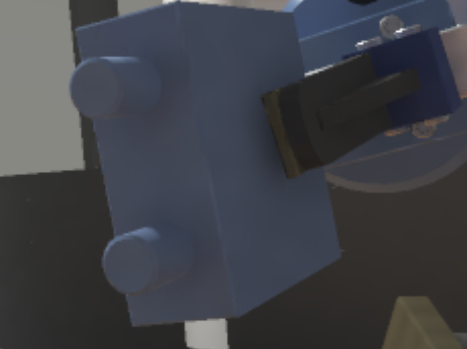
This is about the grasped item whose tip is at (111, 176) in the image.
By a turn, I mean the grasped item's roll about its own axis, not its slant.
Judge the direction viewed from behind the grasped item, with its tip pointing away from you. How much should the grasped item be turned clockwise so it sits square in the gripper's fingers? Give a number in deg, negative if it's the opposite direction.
5
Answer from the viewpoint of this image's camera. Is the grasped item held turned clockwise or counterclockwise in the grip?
clockwise
